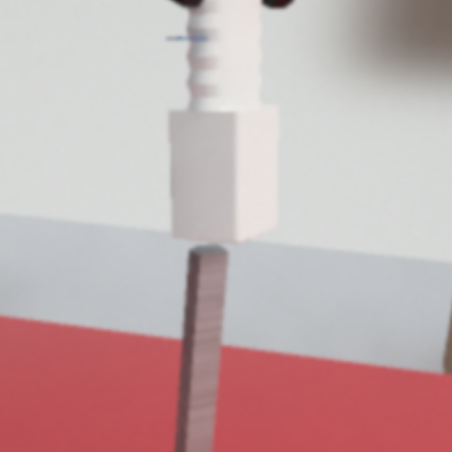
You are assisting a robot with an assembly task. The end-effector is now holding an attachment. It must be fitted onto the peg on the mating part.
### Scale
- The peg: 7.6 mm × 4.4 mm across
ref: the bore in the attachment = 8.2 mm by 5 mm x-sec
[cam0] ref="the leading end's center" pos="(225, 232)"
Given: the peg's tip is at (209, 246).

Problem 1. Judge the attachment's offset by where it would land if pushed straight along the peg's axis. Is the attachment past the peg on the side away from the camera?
No
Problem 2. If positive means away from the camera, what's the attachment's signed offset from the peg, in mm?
-7 mm
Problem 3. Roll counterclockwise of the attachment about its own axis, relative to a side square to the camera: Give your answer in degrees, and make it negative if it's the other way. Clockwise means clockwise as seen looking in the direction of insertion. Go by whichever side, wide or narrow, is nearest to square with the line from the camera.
-27
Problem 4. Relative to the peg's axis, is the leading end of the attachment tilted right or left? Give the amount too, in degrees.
Right, 5°
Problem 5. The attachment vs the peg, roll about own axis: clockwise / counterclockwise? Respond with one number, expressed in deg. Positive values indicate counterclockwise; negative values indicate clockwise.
25
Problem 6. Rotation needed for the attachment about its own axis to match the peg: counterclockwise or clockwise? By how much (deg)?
Clockwise, 25°
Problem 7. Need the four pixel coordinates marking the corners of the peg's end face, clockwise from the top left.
(196, 245), (215, 243), (222, 246), (202, 248)
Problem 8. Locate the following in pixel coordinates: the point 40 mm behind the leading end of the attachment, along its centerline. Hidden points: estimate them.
(224, 26)
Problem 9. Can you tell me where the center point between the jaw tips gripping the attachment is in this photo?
(224, 2)
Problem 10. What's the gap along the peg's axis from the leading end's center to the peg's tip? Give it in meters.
0.005 m
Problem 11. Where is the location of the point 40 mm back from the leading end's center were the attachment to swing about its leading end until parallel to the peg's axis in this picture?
(242, 26)
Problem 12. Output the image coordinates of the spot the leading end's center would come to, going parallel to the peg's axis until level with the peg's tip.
(223, 255)
